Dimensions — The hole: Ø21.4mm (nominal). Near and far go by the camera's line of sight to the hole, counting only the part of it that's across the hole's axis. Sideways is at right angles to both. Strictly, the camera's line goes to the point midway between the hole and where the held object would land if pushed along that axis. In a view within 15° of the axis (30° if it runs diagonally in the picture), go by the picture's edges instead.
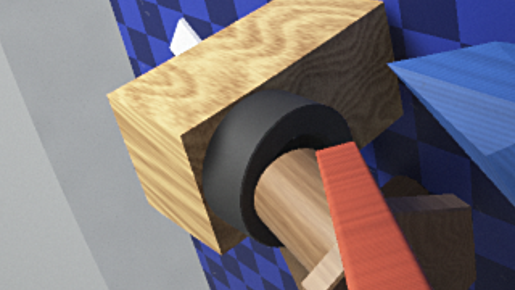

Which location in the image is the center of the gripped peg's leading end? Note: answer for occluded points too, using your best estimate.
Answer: [291, 185]
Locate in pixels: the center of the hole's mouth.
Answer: [301, 178]
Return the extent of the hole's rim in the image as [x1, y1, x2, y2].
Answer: [268, 136, 333, 219]
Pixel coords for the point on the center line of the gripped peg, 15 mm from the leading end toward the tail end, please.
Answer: [323, 215]
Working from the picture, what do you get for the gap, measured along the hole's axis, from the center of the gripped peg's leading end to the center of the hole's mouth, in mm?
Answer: 2.8 mm
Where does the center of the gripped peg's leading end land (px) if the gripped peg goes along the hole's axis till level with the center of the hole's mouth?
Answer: [283, 181]
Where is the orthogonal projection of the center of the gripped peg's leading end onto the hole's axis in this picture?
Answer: [309, 182]
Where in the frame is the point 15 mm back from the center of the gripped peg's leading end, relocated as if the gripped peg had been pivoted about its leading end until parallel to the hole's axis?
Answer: [337, 208]
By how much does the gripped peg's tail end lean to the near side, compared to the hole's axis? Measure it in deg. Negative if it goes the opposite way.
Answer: 9
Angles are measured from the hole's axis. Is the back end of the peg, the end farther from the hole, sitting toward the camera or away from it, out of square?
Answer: Toward the camera
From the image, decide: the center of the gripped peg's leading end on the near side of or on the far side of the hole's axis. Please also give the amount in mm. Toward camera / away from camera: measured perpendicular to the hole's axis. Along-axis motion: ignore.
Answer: near side, 5.5 mm
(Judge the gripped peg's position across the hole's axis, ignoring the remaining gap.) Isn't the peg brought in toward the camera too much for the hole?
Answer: Yes
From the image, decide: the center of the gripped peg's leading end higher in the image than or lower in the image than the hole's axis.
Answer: lower
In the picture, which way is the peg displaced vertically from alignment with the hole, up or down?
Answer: Down
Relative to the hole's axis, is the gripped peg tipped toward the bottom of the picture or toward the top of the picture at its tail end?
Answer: down
